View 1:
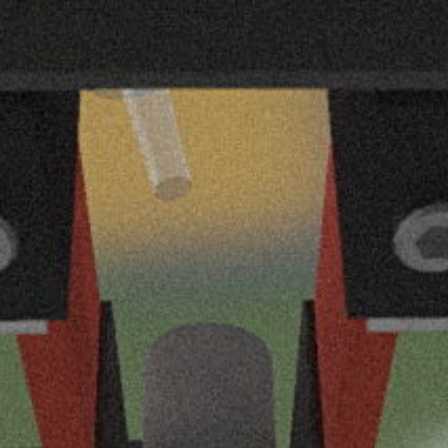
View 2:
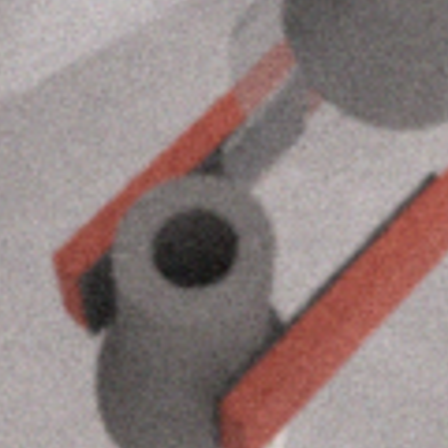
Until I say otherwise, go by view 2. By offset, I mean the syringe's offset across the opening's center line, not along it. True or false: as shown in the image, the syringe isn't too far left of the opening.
True

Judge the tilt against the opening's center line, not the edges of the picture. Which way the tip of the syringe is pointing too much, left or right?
It points too much to the left.

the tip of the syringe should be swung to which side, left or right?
right

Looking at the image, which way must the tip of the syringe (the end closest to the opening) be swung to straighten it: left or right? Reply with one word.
right

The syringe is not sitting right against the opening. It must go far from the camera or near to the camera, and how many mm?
Far from the camera, by 1 mm.

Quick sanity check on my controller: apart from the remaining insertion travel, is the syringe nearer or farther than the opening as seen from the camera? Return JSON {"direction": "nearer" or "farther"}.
{"direction": "nearer"}
